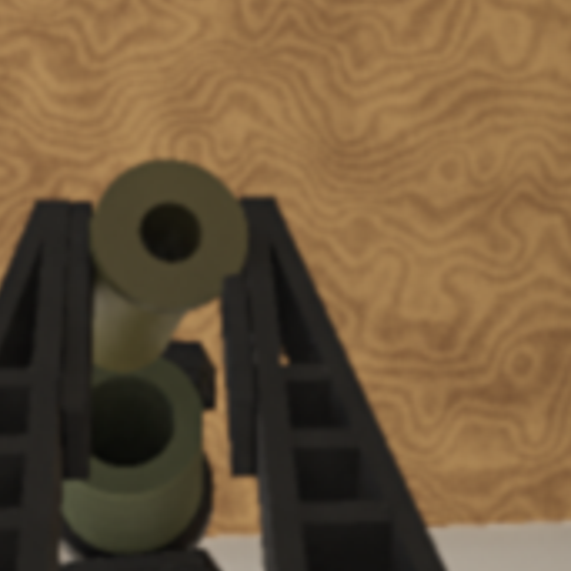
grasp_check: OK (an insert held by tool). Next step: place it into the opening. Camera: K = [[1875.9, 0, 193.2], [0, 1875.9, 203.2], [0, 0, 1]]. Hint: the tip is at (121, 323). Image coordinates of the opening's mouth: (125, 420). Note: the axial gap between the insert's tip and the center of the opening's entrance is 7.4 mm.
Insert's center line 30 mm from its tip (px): (168, 236)

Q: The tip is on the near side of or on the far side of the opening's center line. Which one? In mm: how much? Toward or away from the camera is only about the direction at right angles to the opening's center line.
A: Far side, 7.9 mm

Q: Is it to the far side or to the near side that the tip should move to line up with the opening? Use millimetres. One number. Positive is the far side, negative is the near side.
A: -7.9
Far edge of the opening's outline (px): (123, 375)
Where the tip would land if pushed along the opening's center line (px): (122, 353)
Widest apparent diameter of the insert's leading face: 99 px
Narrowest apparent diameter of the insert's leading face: 94 px

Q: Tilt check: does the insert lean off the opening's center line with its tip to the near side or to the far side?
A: Far side

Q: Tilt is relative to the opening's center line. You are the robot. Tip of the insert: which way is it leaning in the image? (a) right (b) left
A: b

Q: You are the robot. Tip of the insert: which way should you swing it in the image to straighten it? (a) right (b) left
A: a
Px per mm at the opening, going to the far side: 8.7
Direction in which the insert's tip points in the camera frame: [-0.18, 0.32, 0.93]
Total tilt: 14°
